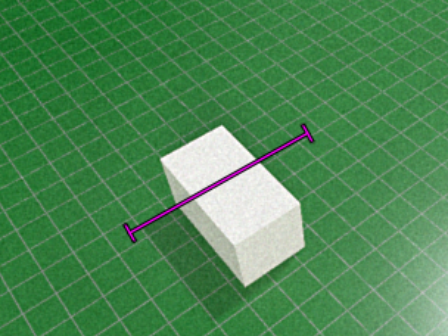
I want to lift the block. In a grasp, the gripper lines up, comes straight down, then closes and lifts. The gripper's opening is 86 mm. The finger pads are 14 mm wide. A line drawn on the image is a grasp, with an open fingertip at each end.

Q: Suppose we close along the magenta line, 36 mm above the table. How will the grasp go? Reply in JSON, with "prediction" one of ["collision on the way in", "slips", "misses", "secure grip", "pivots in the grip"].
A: {"prediction": "misses"}
